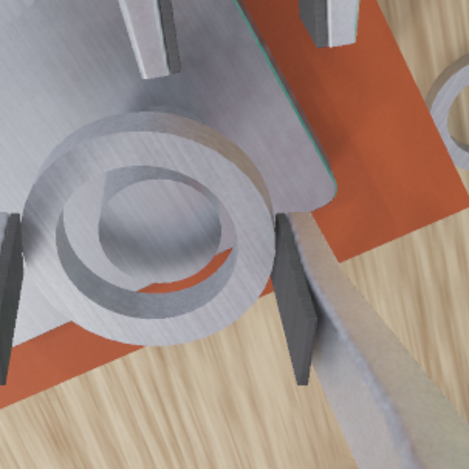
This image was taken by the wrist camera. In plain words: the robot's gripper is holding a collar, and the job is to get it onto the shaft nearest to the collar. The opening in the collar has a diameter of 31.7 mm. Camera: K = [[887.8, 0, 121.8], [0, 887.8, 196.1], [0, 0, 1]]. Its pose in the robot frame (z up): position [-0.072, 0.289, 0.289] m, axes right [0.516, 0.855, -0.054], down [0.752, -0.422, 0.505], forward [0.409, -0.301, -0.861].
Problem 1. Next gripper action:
Tilt the collar's rear end 3° to the right, pivoting on its leading end. Move the collar 7 mm further from the camera. Then push it straight on.
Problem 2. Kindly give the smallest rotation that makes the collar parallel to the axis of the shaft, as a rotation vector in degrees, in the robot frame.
[-3, 2, 0]
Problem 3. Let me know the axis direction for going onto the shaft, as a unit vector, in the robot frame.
[0.00, 0.00, -1.00]
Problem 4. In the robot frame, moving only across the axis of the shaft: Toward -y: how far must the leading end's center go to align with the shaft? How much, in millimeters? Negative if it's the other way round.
2
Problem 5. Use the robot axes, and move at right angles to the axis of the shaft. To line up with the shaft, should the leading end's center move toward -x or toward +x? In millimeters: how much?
7 mm +x
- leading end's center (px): (149, 222)
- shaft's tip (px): (159, 232)
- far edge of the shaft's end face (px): (157, 282)
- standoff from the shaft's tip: 7 mm
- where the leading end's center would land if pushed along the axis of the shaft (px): (150, 201)
